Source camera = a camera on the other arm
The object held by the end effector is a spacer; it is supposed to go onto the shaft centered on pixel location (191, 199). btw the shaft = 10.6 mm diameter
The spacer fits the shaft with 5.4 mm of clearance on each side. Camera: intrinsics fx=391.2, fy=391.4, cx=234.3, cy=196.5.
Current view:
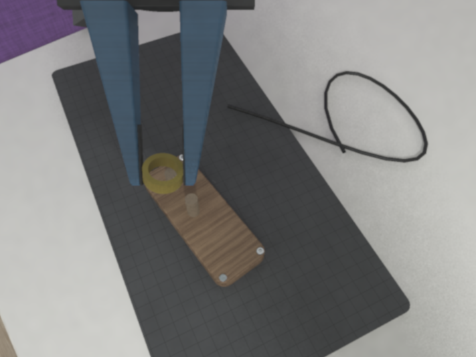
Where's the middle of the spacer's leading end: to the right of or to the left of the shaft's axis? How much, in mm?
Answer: Left, 17.2 mm

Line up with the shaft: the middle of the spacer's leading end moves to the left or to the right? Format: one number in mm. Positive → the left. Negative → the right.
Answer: -17.2

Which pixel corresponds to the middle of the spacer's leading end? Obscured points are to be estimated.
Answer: (163, 177)

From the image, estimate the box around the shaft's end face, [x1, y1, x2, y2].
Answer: [184, 193, 197, 204]

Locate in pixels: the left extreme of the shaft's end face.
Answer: (184, 200)

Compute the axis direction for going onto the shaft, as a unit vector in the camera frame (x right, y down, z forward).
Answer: [-0.01, 0.49, 0.87]

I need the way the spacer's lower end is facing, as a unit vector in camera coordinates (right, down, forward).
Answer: [-0.16, 0.56, 0.82]

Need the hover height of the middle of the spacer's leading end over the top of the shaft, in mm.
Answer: 36.8 mm

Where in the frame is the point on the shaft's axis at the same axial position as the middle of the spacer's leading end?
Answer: (186, 175)

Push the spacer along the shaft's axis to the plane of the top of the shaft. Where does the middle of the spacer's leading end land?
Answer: (170, 201)

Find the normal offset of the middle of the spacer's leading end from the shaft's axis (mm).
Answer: 17.4 mm
